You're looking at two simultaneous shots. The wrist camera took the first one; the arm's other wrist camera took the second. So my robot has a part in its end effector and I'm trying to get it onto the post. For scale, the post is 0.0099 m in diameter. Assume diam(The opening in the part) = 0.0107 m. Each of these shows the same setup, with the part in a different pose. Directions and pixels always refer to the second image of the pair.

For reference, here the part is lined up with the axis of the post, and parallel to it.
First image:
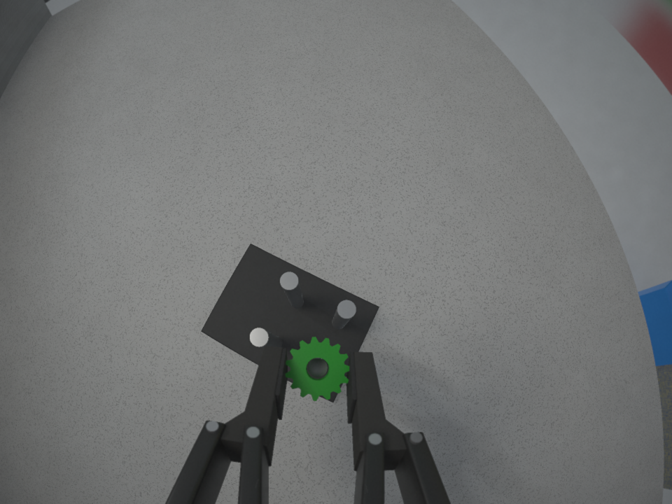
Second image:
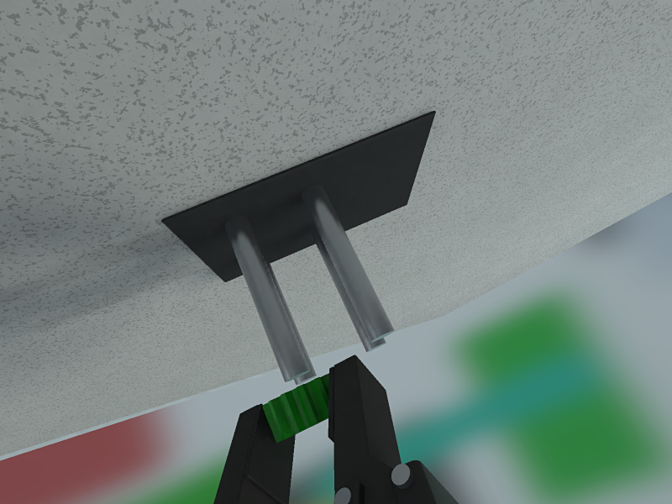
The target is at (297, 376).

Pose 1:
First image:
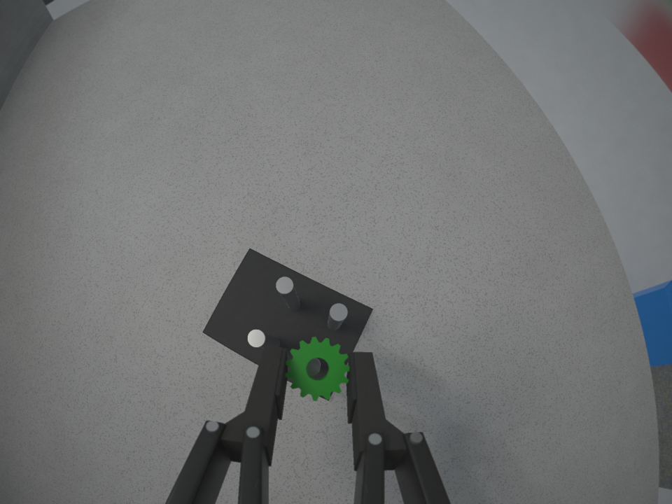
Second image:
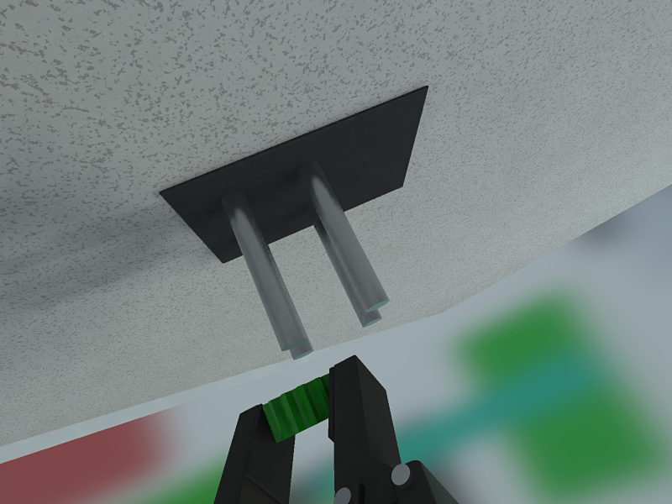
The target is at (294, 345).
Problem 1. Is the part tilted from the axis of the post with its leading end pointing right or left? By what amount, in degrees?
0°
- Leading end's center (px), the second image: (302, 387)

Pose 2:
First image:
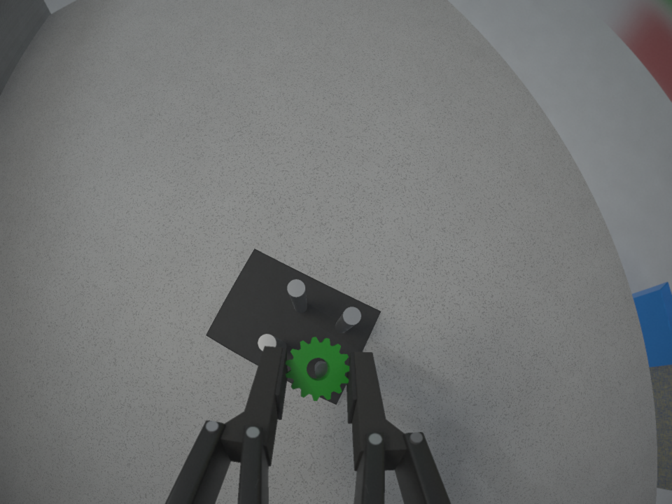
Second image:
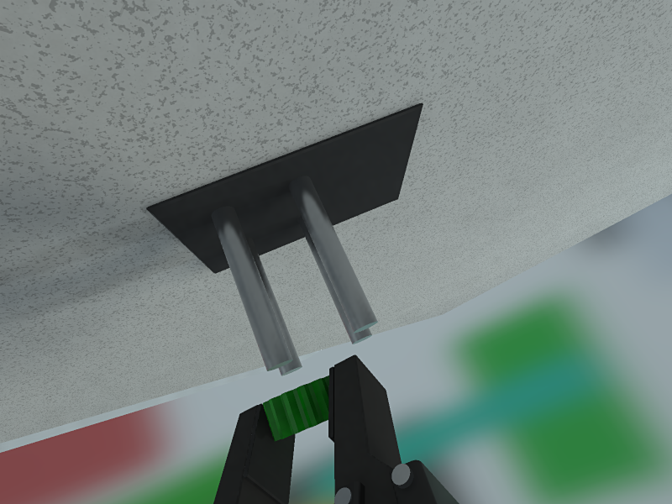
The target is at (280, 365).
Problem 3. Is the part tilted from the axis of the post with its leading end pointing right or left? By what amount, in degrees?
Right, 2°
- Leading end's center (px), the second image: (303, 387)

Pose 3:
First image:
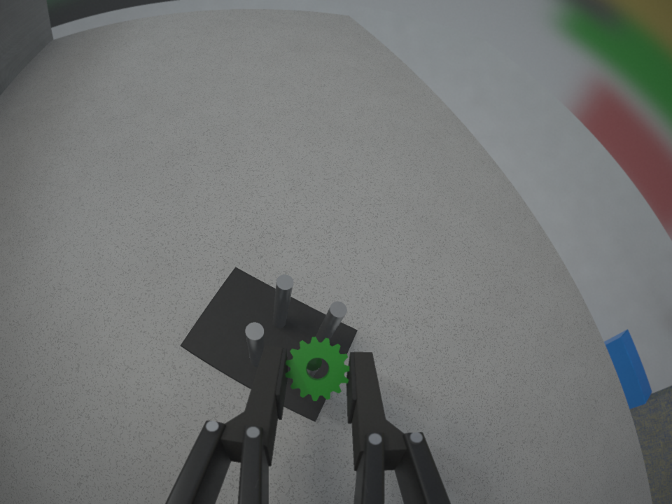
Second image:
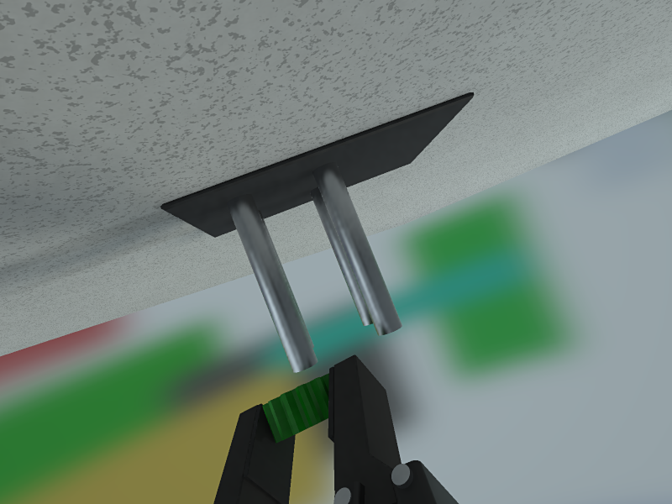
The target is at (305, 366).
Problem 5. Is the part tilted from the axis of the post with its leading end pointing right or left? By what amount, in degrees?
Left, 1°
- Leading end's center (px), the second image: (302, 387)

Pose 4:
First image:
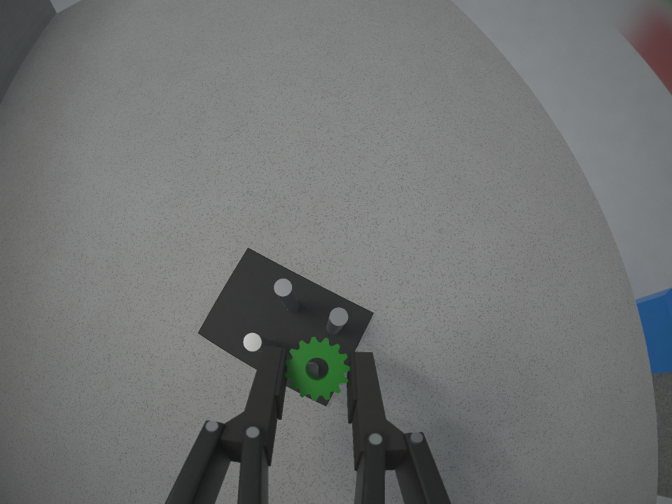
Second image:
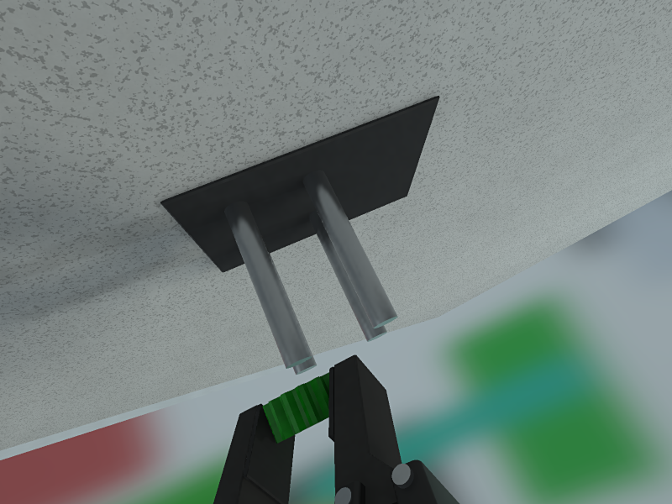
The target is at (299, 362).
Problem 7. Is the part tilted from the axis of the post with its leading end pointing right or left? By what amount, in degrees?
Left, 1°
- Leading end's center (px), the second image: (302, 387)

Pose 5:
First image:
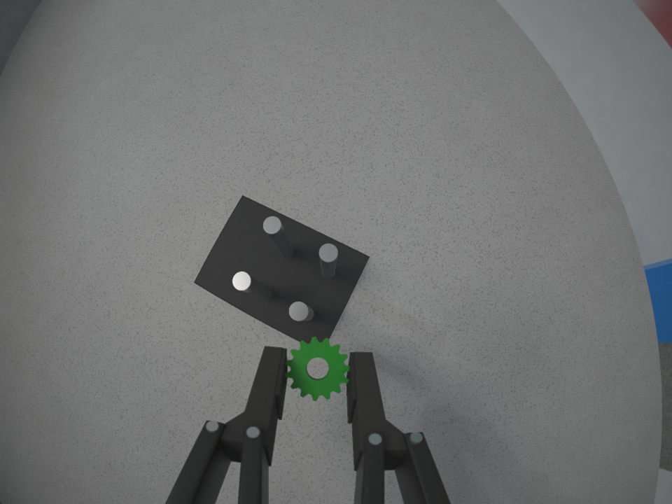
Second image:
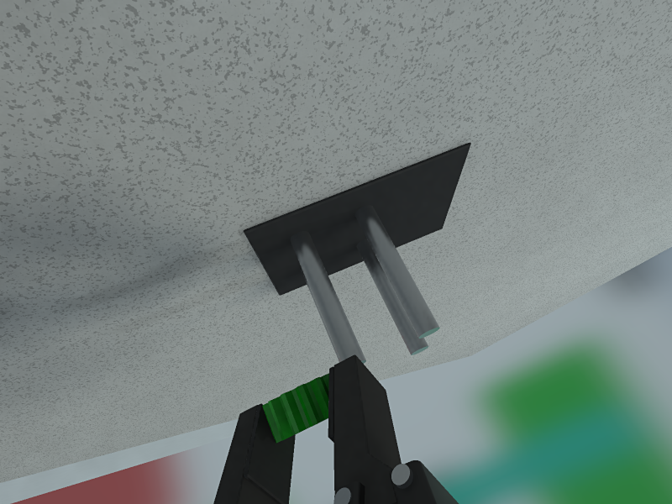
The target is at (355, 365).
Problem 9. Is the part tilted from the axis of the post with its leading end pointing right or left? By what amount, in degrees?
Left, 1°
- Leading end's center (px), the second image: (302, 387)
